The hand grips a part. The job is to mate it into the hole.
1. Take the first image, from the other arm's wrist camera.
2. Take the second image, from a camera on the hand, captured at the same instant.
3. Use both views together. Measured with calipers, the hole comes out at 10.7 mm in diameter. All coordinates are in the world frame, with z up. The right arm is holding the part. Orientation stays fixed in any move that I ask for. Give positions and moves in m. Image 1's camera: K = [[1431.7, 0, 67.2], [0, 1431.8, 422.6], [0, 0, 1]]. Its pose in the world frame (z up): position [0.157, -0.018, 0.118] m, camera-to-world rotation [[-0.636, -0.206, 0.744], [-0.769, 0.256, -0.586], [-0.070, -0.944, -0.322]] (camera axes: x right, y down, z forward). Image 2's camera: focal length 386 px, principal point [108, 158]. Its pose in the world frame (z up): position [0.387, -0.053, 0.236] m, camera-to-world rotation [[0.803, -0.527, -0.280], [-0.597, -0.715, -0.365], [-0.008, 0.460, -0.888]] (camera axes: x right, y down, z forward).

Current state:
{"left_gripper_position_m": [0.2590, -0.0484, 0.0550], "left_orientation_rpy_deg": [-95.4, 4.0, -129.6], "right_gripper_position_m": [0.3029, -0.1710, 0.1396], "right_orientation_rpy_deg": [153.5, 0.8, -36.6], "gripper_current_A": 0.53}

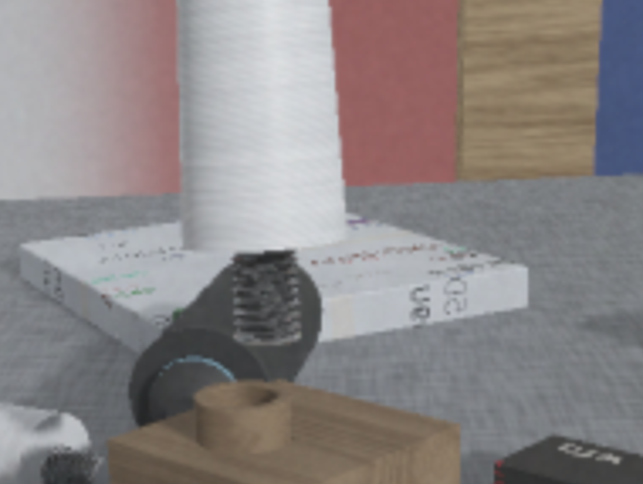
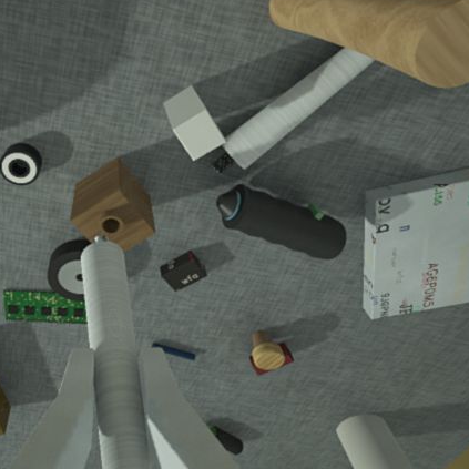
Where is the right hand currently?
[0.3029, -0.1710, 0.1396]
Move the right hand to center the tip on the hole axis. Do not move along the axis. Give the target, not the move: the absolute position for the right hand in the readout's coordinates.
[0.3097, -0.1722, 0.1396]
